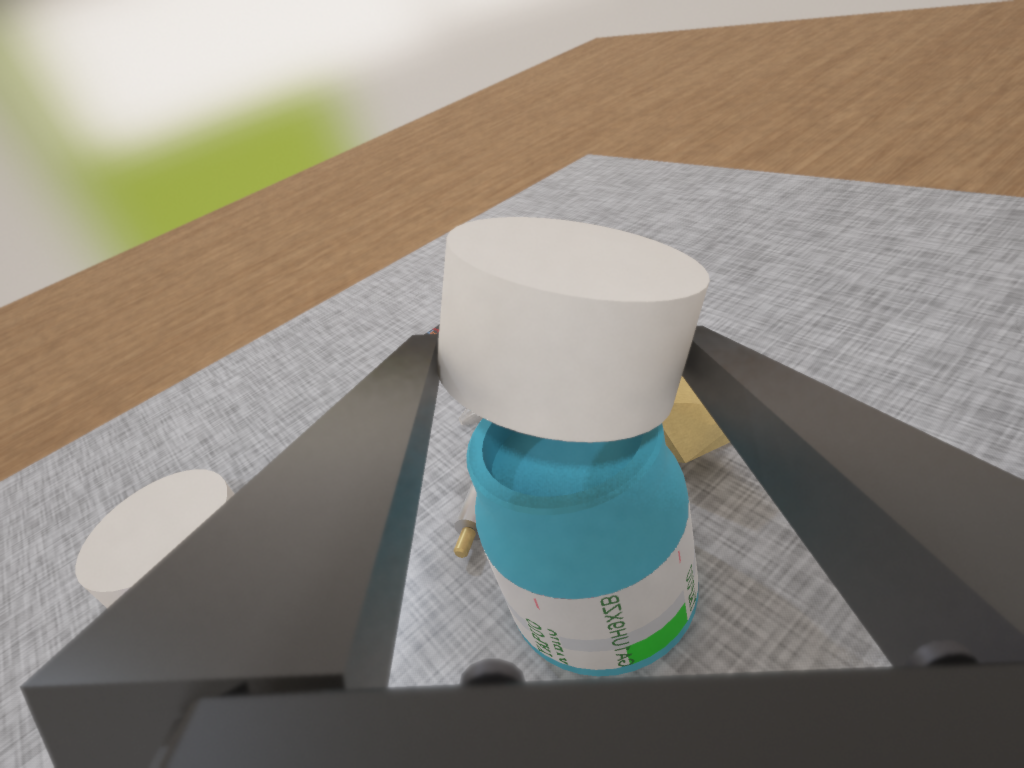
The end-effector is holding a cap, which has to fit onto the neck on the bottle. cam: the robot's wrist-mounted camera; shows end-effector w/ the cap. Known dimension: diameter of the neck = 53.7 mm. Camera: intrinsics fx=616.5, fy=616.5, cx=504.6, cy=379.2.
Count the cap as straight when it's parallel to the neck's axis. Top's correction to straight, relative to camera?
7° toward the camera.

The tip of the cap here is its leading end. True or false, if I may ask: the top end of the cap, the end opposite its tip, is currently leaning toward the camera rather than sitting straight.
False

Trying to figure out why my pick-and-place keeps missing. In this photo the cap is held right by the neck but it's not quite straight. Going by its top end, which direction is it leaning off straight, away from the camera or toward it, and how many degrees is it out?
Away from the camera, 7°

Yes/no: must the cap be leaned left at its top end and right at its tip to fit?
yes

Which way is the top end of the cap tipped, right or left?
It's tipped right.

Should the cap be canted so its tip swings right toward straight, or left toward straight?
Right

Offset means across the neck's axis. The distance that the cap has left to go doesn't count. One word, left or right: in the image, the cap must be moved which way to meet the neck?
left
